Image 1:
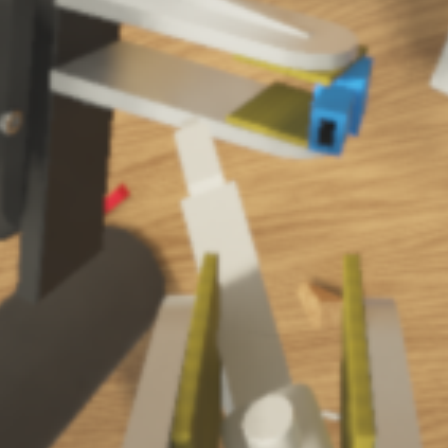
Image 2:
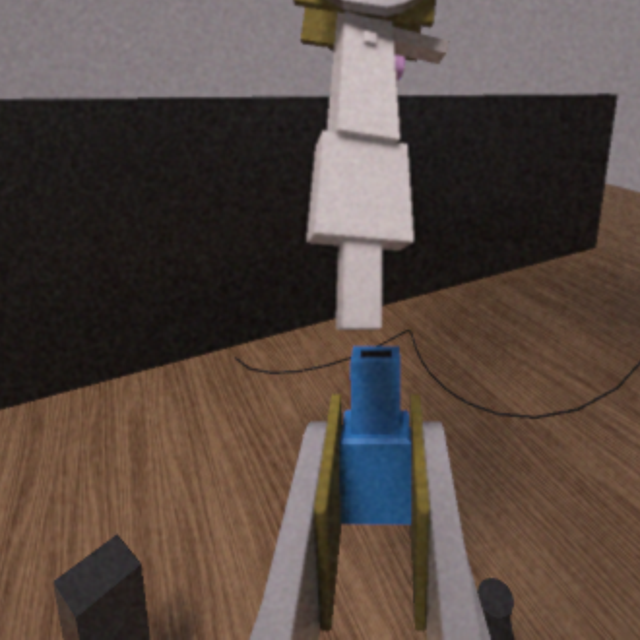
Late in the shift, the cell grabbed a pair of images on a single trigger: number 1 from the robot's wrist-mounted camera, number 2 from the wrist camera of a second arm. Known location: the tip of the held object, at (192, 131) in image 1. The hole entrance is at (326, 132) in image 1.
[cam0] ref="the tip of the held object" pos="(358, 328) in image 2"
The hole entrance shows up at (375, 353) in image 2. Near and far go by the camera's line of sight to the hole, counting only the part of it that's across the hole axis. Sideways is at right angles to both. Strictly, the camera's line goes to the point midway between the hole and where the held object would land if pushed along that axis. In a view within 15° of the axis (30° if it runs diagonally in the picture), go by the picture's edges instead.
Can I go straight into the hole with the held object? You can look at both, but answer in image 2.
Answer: No. Swing the held object's rear end 27° to the near side, pivoting on its tip. Twist it 20° clockwise, as seen from its rear end. Move the held object 2.2 mm right and 18.5 mm to the far side. Then slide it straight in.

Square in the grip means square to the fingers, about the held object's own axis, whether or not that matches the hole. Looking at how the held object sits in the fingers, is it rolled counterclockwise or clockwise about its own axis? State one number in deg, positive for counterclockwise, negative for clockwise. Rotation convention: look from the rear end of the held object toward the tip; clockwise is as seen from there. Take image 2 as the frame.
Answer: 14

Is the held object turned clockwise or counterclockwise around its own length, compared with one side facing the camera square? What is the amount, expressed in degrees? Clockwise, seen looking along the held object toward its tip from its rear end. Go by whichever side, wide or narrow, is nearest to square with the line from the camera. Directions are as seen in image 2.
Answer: counterclockwise, 17°
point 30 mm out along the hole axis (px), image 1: (284, 240)
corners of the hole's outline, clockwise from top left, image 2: (360, 349), (391, 349), (391, 358), (359, 358)
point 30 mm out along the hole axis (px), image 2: (375, 155)
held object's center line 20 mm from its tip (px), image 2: (361, 164)
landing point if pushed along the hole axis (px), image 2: (359, 426)
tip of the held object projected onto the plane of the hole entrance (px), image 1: (215, 101)
